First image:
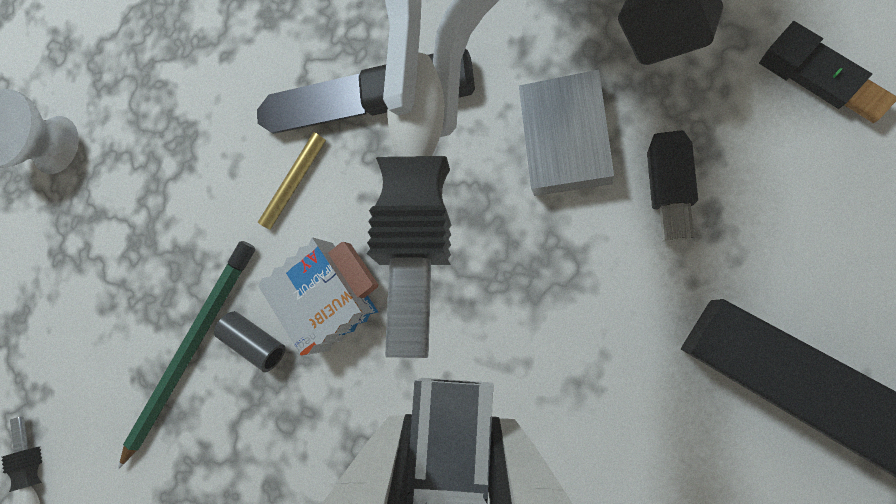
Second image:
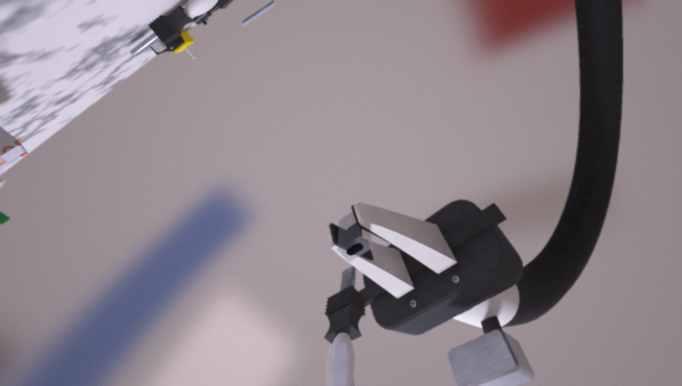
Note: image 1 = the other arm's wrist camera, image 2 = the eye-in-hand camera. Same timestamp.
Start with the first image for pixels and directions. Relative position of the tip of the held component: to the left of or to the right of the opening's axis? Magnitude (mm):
10 mm left
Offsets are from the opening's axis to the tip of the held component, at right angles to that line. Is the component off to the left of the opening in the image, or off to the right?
It's off to the left.
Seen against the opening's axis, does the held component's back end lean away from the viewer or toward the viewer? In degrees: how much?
3 deg away
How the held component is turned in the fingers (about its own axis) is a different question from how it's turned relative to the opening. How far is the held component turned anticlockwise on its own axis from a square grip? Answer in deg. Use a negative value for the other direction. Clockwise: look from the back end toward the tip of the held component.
+31
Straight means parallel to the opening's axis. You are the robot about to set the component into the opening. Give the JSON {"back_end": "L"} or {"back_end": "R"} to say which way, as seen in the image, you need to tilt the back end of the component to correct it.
{"back_end": "R"}
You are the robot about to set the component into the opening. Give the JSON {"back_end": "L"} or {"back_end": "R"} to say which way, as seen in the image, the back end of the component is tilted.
{"back_end": "L"}
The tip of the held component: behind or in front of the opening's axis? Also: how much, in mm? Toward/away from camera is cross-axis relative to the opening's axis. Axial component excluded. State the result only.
5 mm in front
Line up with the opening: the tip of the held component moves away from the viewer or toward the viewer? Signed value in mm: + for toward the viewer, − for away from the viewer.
-5
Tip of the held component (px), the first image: (406, 357)
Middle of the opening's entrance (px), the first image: (455, 381)
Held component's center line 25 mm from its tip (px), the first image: (411, 230)
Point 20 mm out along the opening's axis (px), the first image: (461, 281)
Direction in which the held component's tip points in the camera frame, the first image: [-0.02, 0.98, -0.21]
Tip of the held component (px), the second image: (349, 270)
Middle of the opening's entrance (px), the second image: (354, 249)
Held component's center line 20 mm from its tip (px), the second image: (346, 300)
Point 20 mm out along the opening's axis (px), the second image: (355, 277)
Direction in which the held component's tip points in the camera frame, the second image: [0.09, -0.48, 0.87]
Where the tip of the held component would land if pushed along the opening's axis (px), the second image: (349, 265)
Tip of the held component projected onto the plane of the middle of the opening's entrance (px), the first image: (405, 380)
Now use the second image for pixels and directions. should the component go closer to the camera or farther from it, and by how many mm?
closer to the camera, 11 mm
